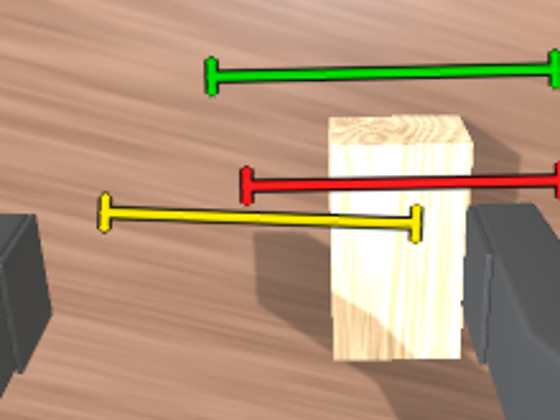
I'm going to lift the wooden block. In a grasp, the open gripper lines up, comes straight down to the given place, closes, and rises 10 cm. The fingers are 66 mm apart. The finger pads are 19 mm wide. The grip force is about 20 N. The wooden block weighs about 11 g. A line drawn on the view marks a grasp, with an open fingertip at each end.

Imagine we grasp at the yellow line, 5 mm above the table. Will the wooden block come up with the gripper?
No.
